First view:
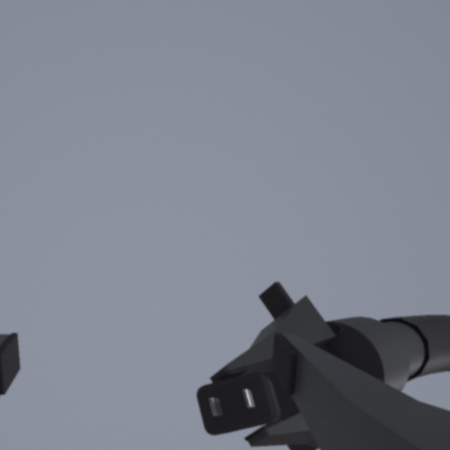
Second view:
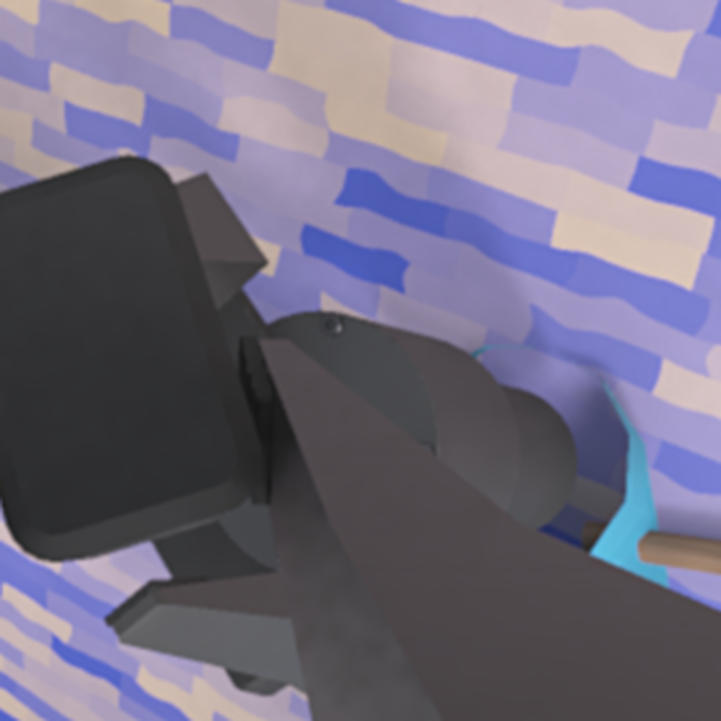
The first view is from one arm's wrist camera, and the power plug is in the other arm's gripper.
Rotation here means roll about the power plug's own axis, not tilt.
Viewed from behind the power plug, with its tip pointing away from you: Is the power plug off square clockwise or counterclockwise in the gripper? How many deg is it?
17° counterclockwise
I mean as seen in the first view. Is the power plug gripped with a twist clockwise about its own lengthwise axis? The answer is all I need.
yes
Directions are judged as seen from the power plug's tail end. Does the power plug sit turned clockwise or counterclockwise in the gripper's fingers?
counterclockwise
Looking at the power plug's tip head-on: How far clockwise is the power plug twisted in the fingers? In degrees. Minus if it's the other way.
+17
